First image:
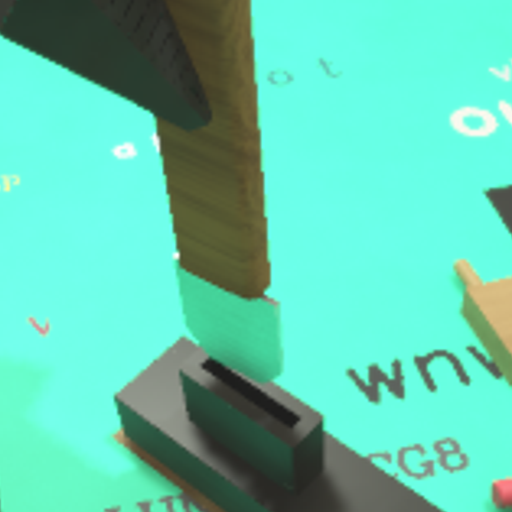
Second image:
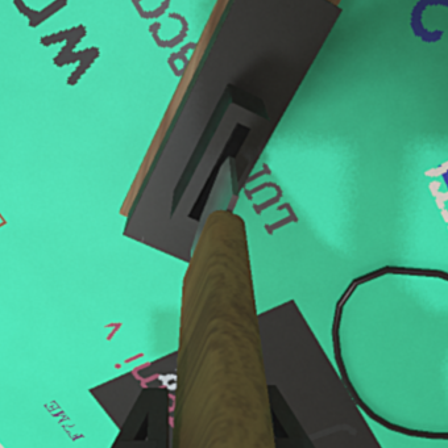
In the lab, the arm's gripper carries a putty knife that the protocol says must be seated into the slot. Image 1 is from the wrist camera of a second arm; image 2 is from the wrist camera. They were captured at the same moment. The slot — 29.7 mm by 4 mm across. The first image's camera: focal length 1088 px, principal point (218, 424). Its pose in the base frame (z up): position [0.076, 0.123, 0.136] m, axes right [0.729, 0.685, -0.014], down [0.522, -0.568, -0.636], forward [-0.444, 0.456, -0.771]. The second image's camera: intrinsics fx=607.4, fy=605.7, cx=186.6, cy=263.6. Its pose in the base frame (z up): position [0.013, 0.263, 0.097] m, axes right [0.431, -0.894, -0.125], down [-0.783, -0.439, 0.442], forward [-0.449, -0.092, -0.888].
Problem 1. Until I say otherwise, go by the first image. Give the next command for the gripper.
Roll the putty knife 6° clockwise, as seen from its rear end. Move the putty knife 2 mm right and 3 mm towards the camera. Then slide it straight in.
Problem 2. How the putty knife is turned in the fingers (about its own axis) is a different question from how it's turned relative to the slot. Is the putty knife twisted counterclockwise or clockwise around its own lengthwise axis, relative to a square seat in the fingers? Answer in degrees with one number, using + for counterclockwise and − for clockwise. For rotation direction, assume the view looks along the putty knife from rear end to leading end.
-21
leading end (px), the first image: (236, 369)
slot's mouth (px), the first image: (249, 391)
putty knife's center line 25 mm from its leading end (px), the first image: (227, 299)
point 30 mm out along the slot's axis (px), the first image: (240, 309)
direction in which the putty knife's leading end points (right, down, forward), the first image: [0.09, 0.57, 0.82]
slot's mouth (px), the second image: (217, 174)
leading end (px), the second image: (211, 193)
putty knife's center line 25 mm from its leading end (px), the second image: (212, 236)
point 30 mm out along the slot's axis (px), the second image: (220, 222)
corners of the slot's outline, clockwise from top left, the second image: (237, 122), (251, 128), (200, 222), (187, 216)
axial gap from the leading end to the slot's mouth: 5 mm
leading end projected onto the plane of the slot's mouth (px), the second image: (211, 186)
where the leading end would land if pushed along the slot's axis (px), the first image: (238, 383)
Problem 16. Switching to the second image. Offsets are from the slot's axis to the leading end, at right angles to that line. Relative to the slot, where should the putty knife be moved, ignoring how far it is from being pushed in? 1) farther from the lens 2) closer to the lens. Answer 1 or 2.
2
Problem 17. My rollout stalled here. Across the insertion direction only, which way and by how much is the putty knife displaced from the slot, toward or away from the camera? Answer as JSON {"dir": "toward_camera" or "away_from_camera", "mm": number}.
{"dir": "away_from_camera", "mm": 3}
